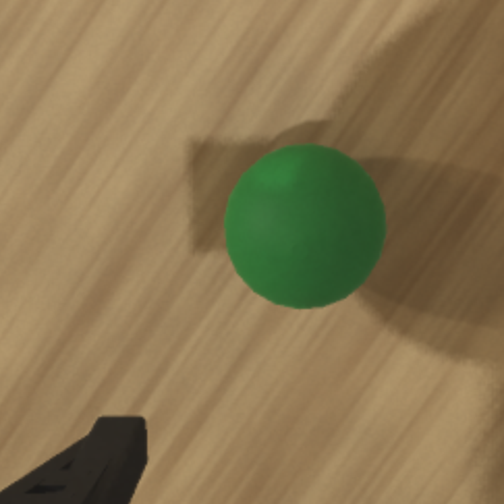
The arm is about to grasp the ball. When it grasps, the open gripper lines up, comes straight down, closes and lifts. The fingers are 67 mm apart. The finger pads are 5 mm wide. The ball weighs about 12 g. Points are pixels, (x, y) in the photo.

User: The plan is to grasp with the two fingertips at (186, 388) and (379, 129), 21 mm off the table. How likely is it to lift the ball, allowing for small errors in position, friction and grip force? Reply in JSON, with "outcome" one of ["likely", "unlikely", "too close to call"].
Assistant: {"outcome": "too close to call"}
